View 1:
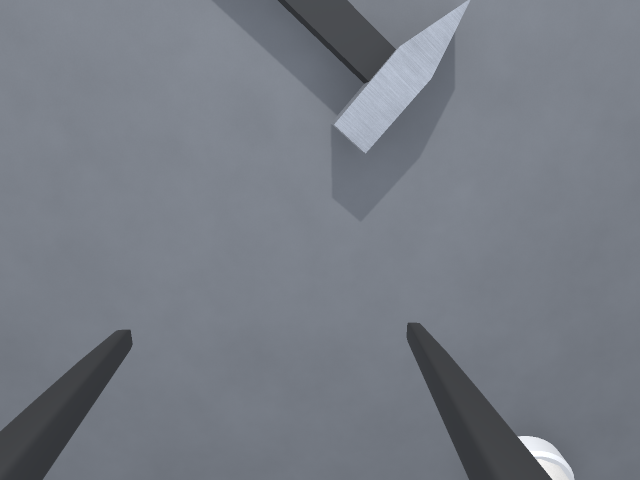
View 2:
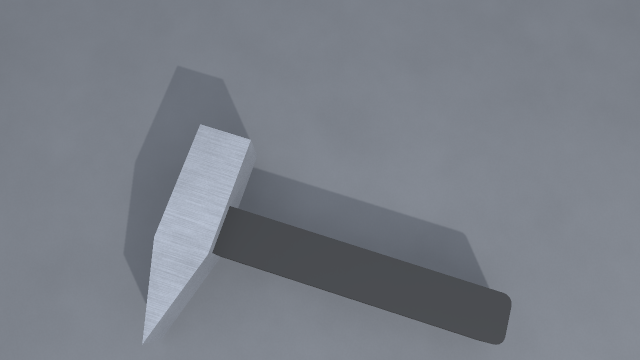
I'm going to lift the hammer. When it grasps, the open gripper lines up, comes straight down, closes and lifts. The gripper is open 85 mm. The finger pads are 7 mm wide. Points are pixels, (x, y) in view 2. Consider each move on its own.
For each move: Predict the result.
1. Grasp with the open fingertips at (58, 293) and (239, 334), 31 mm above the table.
The fingers miss it, and close on air.
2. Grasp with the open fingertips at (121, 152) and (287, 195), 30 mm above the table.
The fingers miss it, and close on air.
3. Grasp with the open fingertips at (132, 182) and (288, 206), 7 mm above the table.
It's held firmly, and lifts cleanly.
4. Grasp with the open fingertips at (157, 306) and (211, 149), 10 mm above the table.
A finger hits the hammer on the way in.
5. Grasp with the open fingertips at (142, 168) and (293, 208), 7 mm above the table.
It's held firmly, and lifts cleanly.
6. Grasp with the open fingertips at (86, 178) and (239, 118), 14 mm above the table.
A finger catches its edge, and pushes it aside.
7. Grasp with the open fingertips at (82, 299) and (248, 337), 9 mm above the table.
It swings in the fingers, since they grip too far from its center of mass.
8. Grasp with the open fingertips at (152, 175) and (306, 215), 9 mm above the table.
It's held firmly, and lifts cleanly.
